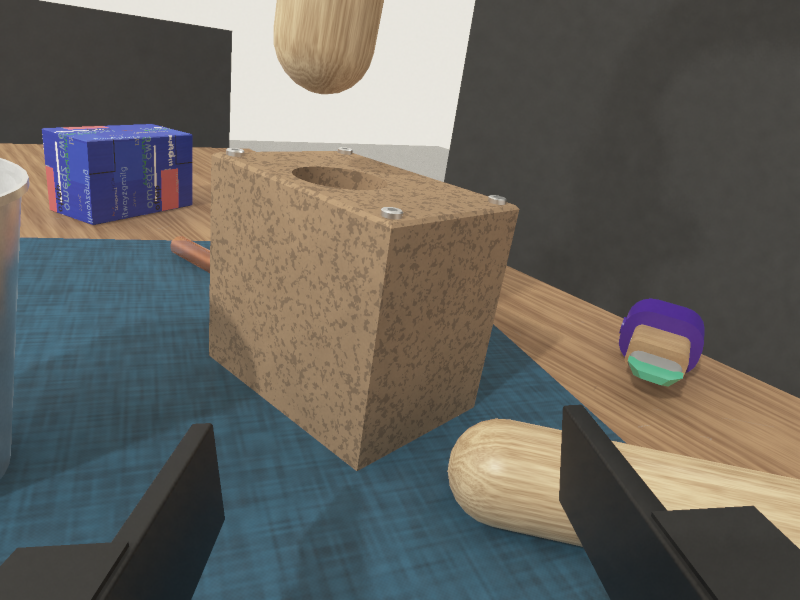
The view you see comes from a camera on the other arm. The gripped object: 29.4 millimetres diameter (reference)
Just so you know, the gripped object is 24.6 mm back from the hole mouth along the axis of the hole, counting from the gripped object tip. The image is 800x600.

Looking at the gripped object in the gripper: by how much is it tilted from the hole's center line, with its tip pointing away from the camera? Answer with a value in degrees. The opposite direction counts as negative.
4
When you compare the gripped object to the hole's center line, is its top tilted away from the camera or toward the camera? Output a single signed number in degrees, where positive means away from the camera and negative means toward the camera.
-4
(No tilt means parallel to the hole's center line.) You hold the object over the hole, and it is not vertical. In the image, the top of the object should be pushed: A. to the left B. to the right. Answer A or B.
A
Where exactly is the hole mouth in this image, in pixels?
(340, 177)
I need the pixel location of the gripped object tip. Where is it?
(316, 91)
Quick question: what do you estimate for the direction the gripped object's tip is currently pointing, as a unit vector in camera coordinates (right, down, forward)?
[-0.23, 0.87, 0.44]
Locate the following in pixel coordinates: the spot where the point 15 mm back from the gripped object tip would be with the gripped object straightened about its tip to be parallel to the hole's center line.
(321, 37)
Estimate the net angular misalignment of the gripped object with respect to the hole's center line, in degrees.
6
